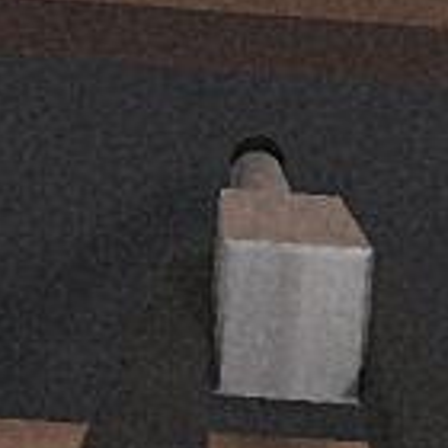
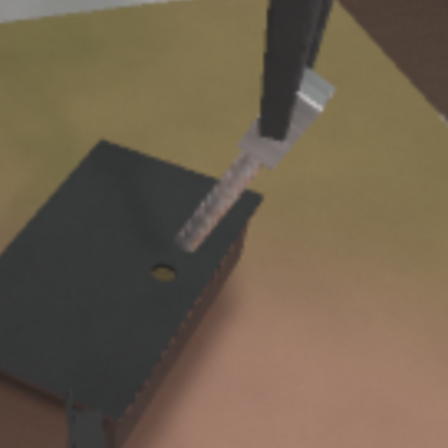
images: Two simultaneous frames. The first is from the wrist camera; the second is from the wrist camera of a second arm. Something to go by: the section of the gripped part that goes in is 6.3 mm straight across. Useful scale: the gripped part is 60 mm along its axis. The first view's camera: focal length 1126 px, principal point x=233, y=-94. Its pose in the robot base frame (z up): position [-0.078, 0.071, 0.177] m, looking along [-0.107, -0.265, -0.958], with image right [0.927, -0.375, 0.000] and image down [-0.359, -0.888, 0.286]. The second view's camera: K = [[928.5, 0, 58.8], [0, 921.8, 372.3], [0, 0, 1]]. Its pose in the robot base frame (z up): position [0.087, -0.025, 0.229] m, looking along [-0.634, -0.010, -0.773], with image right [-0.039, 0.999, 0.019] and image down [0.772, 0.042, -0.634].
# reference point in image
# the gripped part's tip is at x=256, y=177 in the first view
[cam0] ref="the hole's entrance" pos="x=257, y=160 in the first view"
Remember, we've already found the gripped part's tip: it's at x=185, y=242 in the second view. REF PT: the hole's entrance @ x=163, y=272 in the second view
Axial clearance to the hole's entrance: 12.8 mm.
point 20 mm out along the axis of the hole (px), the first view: x=261, y=247
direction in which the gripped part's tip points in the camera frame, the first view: [-0.02, 0.08, 1.00]
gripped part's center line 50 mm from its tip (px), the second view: x=285, y=117
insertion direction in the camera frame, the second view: [-0.02, 0.63, 0.77]
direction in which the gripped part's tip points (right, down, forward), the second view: [-0.34, 0.46, 0.82]
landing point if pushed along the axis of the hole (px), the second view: x=180, y=276
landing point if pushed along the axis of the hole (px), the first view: x=254, y=127
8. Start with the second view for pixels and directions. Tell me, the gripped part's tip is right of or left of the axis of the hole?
right
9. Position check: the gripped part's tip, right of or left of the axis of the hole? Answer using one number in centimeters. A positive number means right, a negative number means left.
0.48
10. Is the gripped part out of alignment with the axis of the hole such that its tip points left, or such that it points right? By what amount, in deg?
left, 20°
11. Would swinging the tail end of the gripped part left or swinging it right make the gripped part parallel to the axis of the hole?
left
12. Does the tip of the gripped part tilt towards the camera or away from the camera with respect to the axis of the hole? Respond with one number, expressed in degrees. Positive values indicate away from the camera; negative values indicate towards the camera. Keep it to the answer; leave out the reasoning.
6
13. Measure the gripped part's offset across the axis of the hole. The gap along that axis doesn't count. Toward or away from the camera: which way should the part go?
Away from the camera
